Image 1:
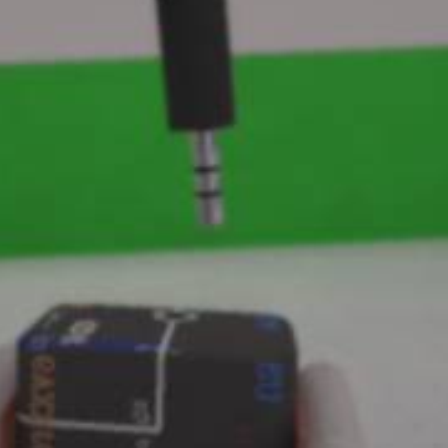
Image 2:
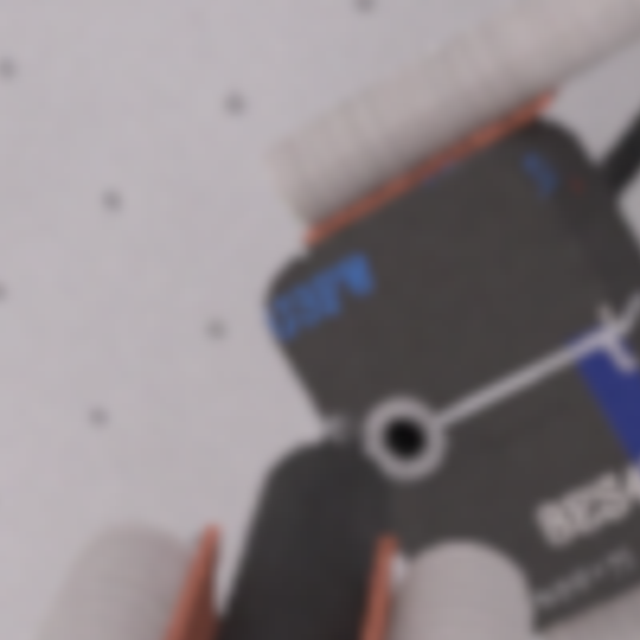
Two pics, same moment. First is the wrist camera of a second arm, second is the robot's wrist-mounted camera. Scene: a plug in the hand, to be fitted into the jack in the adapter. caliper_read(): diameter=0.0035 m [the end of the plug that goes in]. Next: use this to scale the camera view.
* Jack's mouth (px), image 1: [175, 315]
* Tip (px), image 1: [210, 224]
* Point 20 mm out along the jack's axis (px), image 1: [180, 179]
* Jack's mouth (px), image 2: [404, 438]
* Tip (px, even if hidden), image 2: [345, 434]
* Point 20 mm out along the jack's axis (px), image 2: [337, 525]
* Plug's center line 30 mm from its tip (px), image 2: [305, 606]
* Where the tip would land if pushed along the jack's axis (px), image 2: [391, 380]
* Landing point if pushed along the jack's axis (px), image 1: [206, 319]
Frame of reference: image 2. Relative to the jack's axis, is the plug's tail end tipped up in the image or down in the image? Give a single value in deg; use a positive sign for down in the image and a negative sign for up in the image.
1.6
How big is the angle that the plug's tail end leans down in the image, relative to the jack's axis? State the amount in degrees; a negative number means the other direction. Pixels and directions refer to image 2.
1.6
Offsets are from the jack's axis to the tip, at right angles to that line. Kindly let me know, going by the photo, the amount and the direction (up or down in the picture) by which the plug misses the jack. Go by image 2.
Up, 4.8 mm
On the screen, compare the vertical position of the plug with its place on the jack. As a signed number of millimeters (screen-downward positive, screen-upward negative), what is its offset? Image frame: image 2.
-4.8 mm
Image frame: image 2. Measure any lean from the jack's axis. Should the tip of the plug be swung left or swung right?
It should be swung right.
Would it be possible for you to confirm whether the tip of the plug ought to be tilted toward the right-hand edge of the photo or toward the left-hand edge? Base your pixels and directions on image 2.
It ought to be tilted toward the right-hand edge.
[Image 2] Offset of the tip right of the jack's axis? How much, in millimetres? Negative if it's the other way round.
-1.1
